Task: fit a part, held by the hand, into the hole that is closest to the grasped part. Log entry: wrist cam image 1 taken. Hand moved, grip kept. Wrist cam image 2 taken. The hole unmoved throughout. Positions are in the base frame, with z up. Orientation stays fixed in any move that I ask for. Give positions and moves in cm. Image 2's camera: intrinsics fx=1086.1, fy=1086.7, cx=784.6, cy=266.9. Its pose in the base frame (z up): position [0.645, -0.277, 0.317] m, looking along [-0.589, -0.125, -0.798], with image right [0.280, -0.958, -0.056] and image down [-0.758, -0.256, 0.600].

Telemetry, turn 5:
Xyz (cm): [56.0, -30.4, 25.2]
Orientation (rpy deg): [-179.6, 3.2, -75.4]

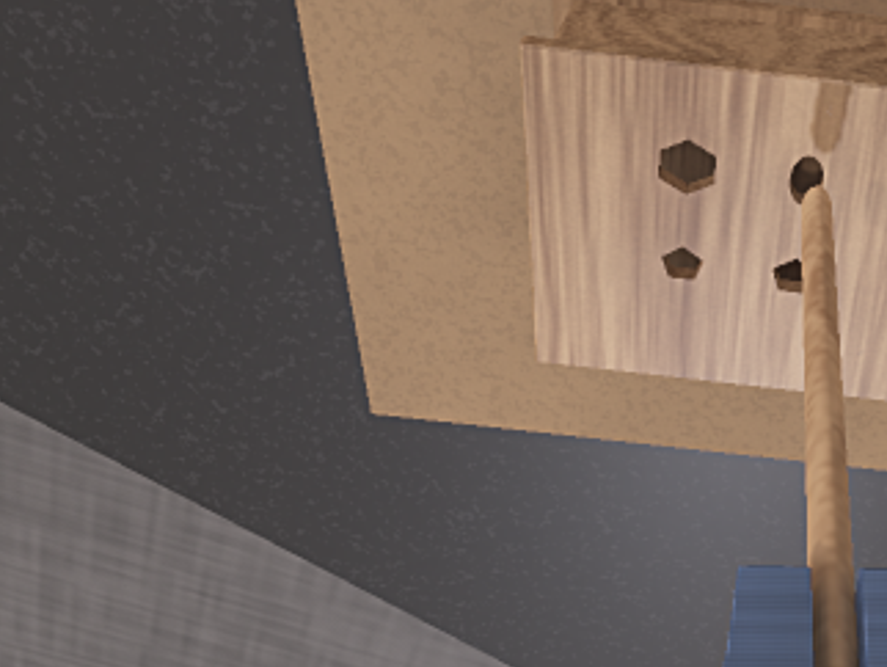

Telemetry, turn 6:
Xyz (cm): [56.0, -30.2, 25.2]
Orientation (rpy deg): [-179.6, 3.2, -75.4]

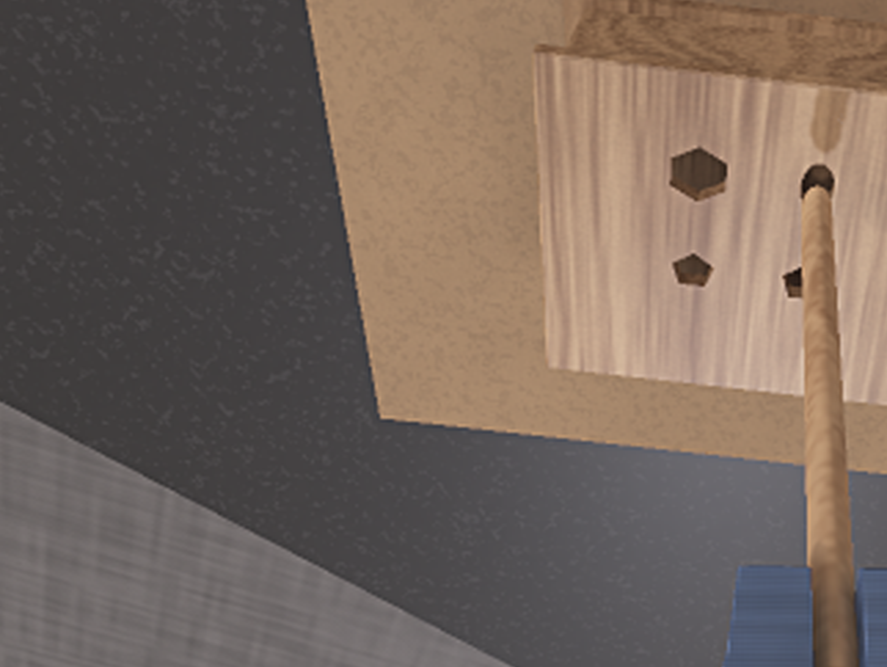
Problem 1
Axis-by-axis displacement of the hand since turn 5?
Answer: [0.0, 0.2, 0.0]
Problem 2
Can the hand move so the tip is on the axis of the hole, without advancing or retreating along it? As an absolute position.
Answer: [55.8, -30.2, 25.2]
